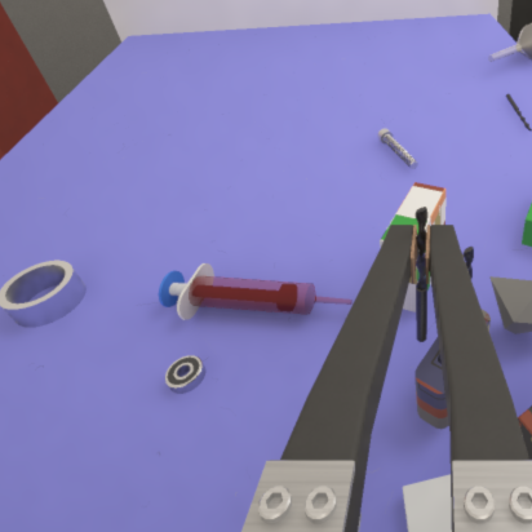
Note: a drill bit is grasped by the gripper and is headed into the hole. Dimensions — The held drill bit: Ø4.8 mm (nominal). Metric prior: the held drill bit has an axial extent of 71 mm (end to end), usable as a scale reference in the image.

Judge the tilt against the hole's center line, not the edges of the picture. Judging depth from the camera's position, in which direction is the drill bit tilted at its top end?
Away from the camera's position
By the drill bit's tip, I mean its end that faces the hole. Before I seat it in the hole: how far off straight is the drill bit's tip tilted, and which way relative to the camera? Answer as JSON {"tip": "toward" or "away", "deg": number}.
{"tip": "toward", "deg": 6}
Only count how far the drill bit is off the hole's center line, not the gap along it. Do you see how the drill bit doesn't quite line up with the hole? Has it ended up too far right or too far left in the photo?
It's ended up too far left.
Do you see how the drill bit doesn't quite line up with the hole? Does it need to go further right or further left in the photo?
It needs to go further right.
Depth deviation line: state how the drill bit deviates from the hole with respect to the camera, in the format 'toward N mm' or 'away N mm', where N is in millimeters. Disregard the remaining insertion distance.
away 4.3 mm
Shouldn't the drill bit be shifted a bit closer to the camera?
Yes
